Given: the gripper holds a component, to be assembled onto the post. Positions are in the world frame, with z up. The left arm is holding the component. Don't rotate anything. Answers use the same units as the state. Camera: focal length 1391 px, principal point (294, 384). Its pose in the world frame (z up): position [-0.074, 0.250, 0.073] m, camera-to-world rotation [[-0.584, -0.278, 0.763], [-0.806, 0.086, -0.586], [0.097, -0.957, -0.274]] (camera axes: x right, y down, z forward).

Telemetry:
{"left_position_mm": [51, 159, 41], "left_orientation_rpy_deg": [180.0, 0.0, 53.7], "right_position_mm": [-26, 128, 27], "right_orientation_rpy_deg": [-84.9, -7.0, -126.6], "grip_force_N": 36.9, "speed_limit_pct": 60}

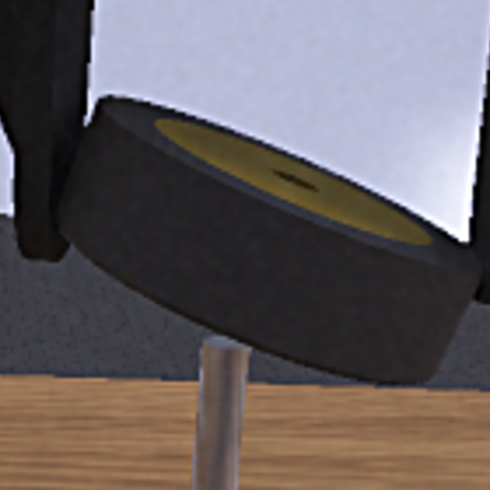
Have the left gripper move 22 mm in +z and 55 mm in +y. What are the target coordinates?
[51, 214, 63]
